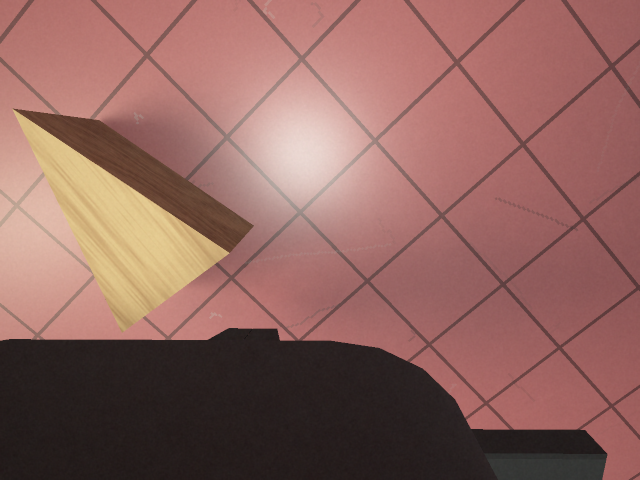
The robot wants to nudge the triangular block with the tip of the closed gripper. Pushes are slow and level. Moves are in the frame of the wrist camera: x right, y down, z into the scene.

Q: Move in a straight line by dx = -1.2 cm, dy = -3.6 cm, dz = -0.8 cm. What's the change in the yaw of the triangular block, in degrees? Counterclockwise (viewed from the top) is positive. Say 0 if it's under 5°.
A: 36

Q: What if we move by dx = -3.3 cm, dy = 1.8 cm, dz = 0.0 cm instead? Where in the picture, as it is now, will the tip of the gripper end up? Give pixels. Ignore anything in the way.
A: (133, 405)

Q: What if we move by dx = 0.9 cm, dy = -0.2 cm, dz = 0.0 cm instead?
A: (286, 332)

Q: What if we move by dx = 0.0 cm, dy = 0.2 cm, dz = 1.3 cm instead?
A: (260, 335)
